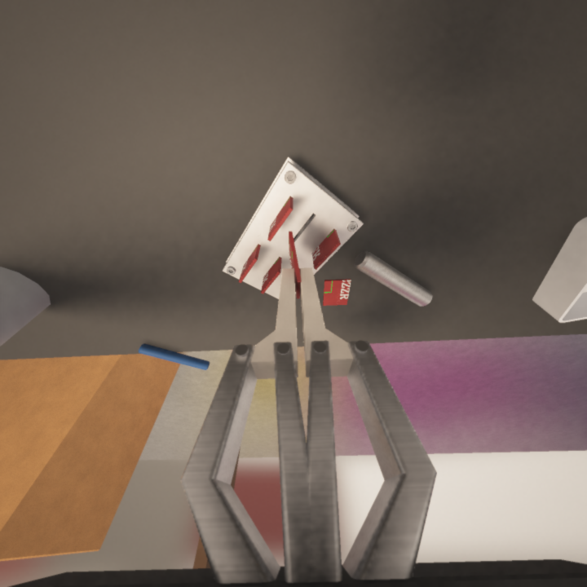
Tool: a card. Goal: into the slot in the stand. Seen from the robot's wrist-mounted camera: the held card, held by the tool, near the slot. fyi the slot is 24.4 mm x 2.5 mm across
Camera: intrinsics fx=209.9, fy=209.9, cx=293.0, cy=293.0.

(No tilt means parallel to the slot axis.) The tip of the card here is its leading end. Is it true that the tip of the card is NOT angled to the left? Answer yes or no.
no

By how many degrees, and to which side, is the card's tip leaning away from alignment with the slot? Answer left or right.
7 degrees, left

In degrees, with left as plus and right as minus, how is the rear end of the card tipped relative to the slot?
-7°

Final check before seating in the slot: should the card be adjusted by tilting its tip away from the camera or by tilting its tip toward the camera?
It should be adjusted by tilting its tip 26° away from the camera.

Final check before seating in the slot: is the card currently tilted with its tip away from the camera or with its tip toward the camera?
It is tilted with its tip 26° toward the camera.

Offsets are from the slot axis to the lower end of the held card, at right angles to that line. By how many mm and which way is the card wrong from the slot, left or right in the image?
8.7 mm left

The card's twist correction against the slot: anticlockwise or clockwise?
The twist correction is clockwise.
